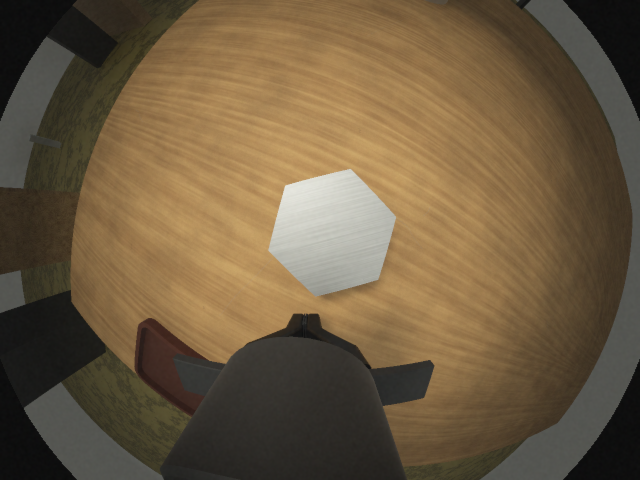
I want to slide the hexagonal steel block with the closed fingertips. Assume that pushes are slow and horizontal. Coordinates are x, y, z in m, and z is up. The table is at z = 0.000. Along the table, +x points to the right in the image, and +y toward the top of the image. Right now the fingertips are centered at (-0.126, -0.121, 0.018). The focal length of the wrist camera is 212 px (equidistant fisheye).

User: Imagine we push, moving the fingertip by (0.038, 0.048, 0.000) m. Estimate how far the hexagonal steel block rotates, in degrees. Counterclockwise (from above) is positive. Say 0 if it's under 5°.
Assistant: 25

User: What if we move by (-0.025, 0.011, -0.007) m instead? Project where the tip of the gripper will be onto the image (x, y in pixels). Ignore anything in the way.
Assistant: (273, 308)

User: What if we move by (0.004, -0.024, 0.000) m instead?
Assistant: (312, 353)
